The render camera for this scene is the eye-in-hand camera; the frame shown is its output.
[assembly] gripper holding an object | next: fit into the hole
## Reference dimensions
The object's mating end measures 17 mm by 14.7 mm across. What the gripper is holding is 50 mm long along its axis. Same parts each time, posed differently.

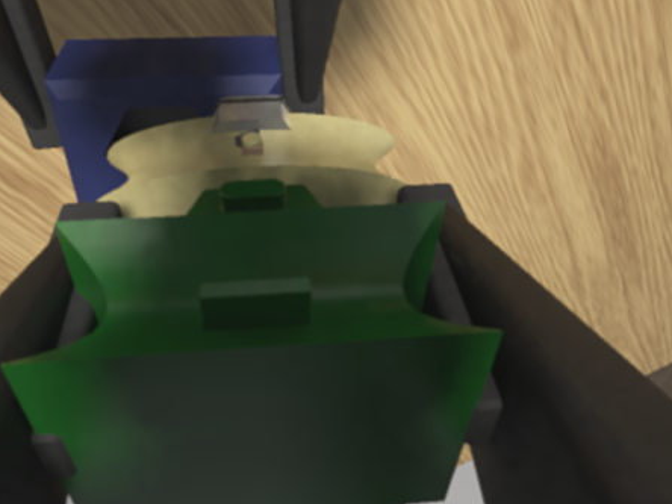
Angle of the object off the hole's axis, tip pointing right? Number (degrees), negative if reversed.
0

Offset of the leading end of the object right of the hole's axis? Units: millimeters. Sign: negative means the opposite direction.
13.1
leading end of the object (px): (252, 124)

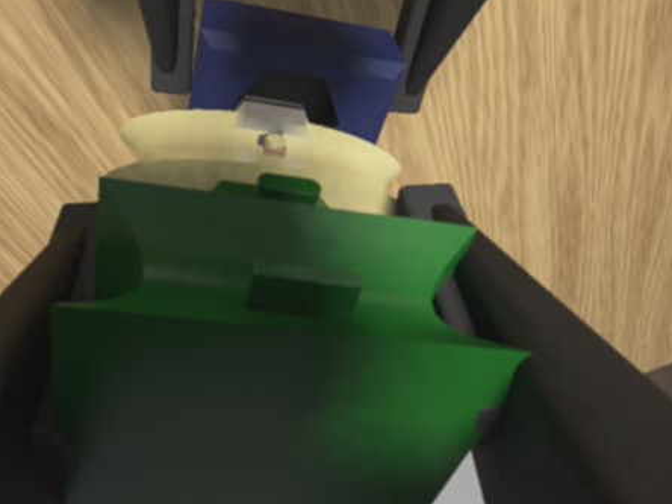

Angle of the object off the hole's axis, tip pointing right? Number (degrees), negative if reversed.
1

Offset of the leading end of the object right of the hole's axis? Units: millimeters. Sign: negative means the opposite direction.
-3.8
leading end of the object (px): (264, 129)

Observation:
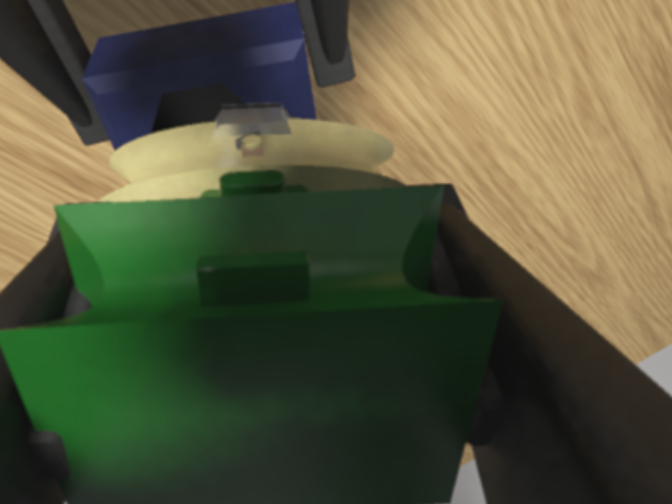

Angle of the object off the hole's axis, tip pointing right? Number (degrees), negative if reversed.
1

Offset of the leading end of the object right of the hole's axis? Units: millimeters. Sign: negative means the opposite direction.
7.6
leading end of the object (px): (253, 134)

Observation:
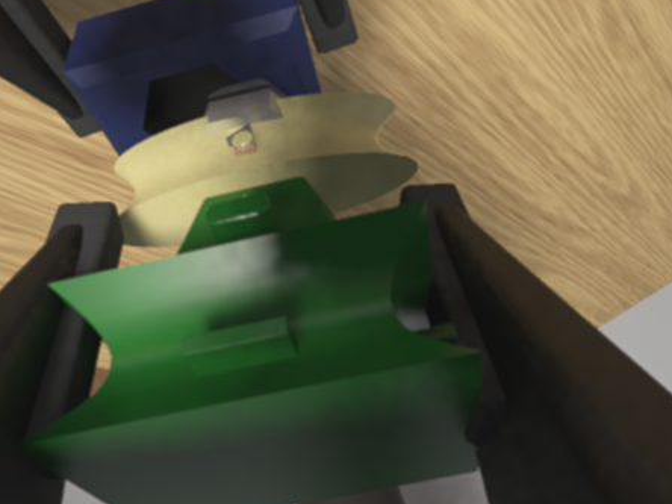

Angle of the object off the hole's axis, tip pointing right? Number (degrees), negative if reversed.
0

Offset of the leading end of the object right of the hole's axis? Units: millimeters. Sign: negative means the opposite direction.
7.4
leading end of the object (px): (250, 110)

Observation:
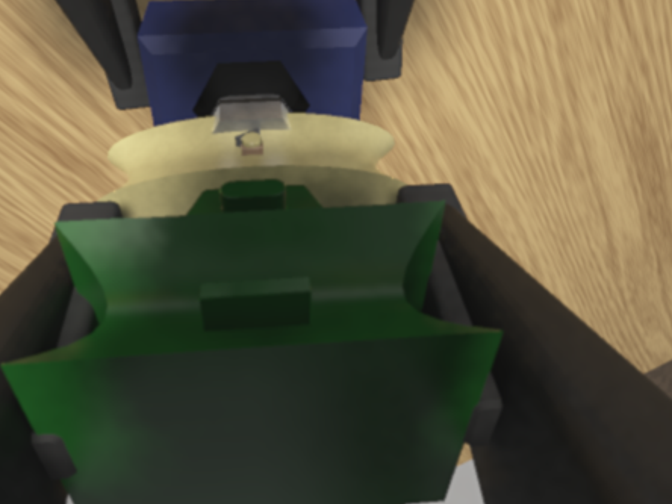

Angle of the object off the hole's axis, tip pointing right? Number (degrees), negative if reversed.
0

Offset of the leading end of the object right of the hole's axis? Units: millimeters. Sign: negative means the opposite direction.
0.0
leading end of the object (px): (252, 124)

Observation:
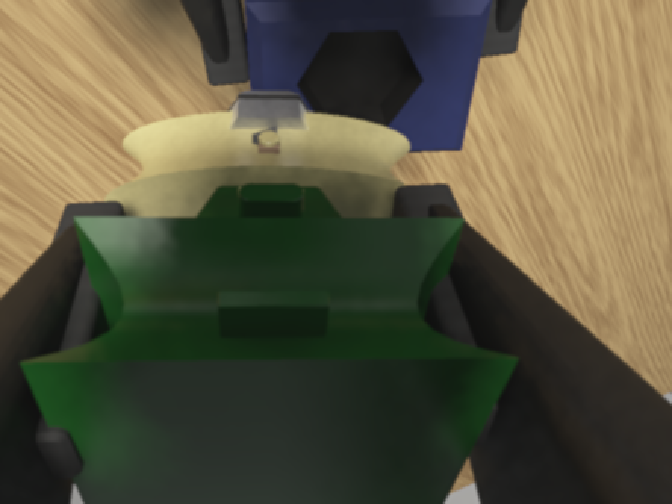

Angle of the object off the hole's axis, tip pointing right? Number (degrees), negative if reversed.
1

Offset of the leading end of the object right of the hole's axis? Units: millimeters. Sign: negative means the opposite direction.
-14.8
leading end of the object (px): (267, 120)

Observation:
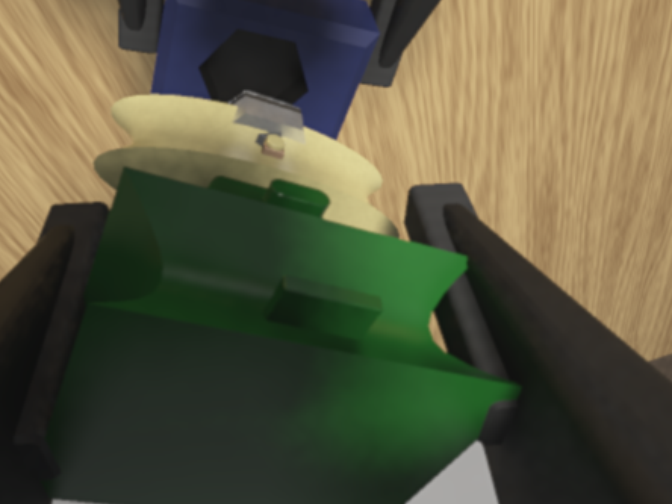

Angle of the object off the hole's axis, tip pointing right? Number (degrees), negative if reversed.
-1

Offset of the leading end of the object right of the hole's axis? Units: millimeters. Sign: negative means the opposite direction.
-0.2
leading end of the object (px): (254, 124)
